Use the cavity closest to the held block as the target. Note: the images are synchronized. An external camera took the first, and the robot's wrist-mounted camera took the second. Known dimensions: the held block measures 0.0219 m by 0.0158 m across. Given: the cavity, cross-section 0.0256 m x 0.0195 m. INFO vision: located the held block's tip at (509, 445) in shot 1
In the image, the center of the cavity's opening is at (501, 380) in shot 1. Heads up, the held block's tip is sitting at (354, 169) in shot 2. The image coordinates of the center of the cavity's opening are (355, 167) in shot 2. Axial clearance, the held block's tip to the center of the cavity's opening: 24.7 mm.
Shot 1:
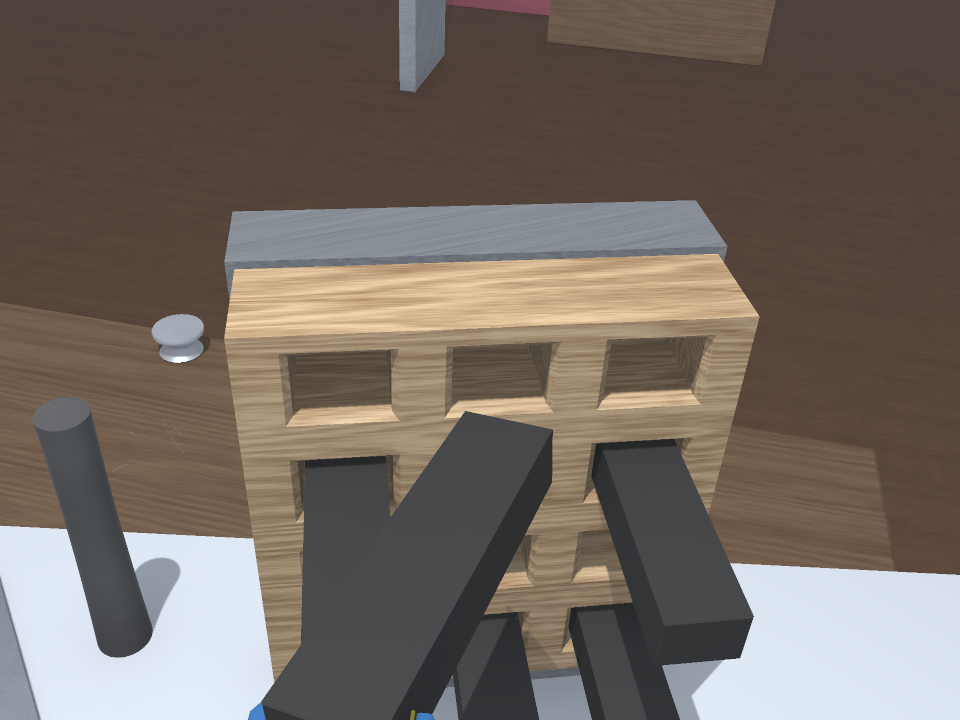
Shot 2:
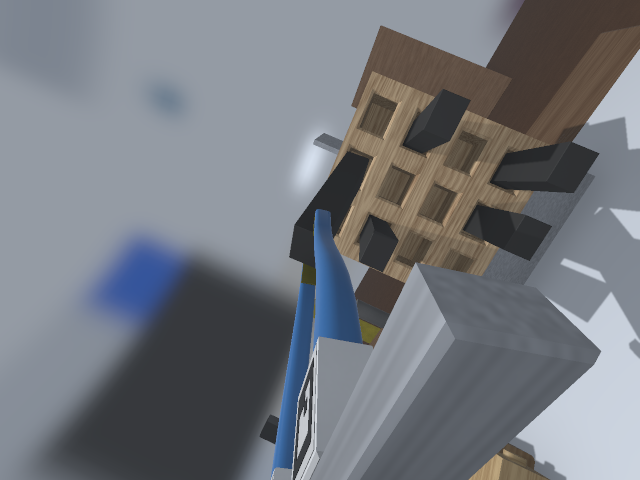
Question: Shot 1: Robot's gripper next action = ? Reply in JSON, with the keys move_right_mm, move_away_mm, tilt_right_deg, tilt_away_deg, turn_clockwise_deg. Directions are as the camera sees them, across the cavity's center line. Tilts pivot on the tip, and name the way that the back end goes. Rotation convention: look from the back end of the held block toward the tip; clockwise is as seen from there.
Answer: {"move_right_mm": 2.0, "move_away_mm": -0.1, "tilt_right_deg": 28, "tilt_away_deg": 10, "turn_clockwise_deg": 5}
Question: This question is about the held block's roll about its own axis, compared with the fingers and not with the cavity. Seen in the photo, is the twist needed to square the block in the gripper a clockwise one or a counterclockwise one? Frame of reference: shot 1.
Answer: It's a counterclockwise twist.
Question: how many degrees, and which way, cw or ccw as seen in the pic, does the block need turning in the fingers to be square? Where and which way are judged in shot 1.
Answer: 2° ccw
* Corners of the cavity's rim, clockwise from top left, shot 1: (453, 352), (553, 348), (547, 407), (451, 412)
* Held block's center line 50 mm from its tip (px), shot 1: (420, 592)
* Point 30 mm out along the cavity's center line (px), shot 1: (521, 458)
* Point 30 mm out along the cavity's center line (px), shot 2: (354, 165)
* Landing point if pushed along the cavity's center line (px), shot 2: (355, 170)
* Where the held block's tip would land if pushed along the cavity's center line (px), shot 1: (494, 382)
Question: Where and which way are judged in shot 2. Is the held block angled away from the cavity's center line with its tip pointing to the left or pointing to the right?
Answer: Right
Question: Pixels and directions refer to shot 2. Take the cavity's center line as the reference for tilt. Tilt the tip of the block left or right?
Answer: Left
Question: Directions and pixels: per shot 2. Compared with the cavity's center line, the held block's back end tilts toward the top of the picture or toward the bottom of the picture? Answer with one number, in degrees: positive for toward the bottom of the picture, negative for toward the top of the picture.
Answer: 26
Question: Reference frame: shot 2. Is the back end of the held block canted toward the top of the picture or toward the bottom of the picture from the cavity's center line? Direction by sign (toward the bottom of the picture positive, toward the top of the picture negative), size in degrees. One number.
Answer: 26
